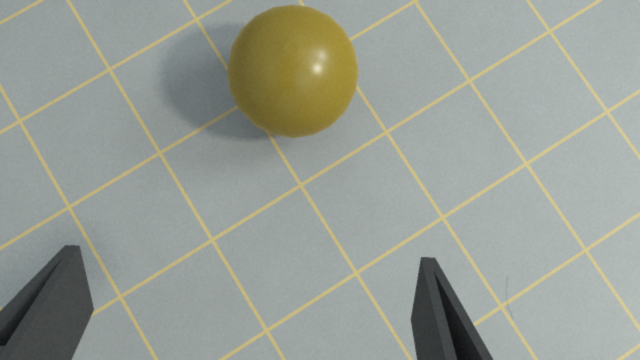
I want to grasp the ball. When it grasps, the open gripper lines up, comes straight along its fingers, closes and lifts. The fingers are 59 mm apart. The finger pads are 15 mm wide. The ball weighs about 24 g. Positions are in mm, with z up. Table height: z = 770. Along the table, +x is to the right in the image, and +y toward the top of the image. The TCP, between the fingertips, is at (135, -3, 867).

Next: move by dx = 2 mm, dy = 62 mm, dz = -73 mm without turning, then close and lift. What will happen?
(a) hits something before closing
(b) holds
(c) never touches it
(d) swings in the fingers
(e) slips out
b

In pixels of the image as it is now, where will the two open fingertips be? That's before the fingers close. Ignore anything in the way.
(190, 78) and (373, 85)

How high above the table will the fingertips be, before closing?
24 mm

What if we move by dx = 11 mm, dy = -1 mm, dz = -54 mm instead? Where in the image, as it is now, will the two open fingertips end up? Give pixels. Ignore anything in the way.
(204, 278) and (420, 285)

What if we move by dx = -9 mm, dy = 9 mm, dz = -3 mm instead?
(50, 229) and (365, 240)
